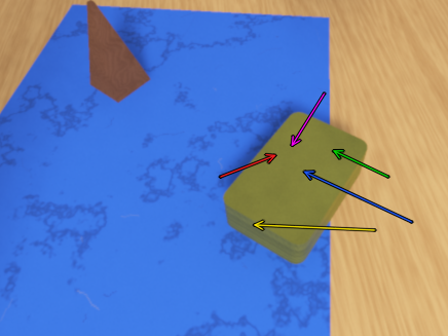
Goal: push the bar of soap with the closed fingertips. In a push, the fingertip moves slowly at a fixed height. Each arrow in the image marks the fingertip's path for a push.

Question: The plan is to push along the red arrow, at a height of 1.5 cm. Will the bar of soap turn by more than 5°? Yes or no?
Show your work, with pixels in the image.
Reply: The push goes from (220, 176) to (274, 155).
In the image, it goes mostly right.
The center of mass is at (297, 182).
The push's line passes above the center of mass.
Pushing right, above the center of mass, turns it clockwise.
Answer: Yes
